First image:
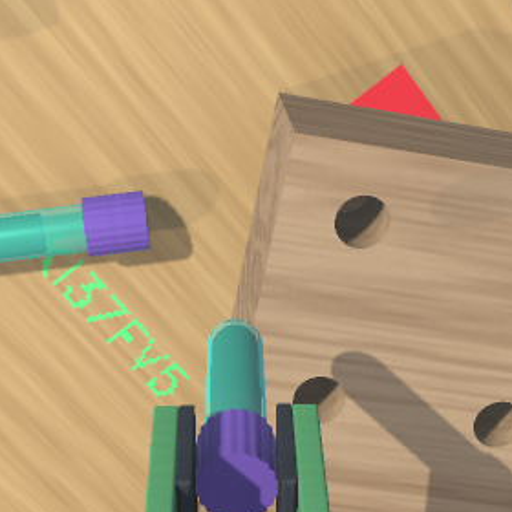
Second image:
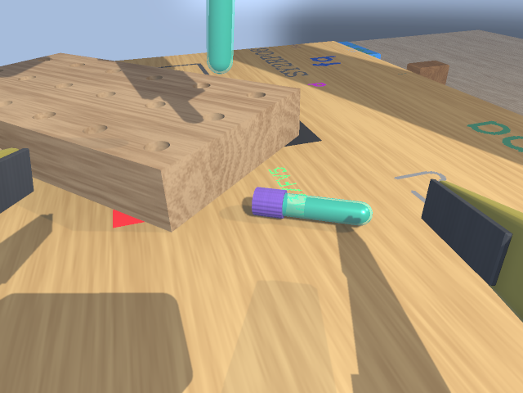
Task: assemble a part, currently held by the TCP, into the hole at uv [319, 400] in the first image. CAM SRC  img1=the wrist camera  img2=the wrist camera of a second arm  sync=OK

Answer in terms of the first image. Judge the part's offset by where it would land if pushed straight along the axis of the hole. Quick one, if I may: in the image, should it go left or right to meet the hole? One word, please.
right
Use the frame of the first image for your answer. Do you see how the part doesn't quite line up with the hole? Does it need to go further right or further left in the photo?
It needs to go further right.
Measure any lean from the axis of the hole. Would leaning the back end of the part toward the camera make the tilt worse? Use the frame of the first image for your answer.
No
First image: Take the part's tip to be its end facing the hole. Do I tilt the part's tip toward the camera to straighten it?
No.
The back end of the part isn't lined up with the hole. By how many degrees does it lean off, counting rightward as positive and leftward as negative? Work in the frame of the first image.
-5°
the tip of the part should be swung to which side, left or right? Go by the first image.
left
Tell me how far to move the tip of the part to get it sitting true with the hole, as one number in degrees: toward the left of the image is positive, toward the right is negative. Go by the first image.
5°
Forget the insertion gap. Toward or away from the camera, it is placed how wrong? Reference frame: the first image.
Too much toward the camera
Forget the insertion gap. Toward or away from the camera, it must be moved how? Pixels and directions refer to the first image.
Away from the camera
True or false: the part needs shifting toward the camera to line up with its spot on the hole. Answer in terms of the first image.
False
